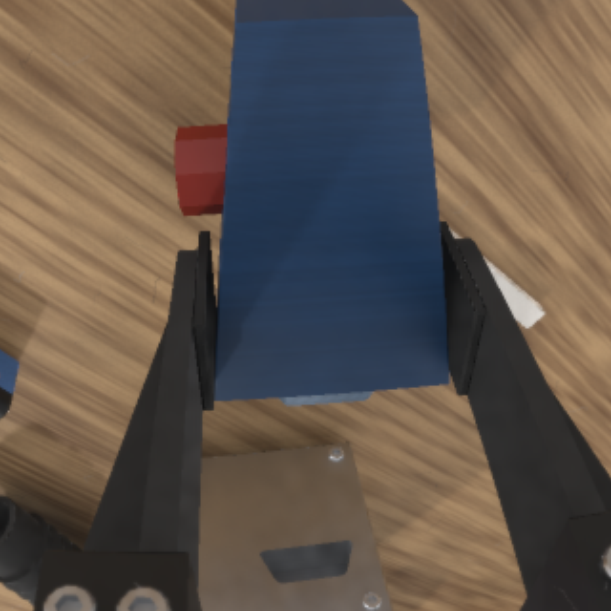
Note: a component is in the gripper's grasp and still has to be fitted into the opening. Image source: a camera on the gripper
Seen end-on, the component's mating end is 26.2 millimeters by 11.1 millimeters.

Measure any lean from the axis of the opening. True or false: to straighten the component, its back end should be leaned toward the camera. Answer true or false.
true

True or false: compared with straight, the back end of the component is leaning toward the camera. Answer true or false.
false

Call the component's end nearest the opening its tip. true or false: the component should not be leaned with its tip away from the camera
false

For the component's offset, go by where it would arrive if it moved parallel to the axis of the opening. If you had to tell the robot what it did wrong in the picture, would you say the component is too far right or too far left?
I'd say it's too far right.

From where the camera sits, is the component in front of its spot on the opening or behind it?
behind

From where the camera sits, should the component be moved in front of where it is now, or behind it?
in front

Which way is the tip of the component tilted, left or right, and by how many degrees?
Right, 2 degrees

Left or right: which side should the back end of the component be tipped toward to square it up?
Right

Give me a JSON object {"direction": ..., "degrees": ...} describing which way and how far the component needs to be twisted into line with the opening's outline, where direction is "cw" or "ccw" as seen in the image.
{"direction": "ccw", "degrees": 5}

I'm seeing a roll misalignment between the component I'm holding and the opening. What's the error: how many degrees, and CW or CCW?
5° CW

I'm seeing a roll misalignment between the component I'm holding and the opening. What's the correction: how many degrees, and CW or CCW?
5° CCW
